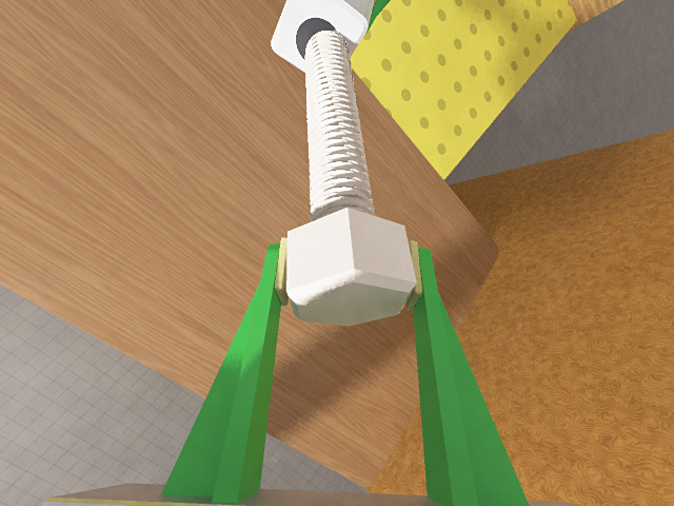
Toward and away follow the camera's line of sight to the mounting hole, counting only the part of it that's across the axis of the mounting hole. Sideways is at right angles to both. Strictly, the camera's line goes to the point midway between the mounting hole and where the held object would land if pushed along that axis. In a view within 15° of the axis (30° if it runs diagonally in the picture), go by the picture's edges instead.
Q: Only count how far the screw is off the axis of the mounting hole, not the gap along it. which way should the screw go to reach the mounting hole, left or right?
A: left
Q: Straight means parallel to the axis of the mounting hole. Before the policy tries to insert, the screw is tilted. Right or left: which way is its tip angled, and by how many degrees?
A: Left, 13 degrees
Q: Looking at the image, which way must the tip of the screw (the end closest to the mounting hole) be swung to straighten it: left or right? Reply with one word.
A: right
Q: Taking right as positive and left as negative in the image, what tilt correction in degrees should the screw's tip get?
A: 13°
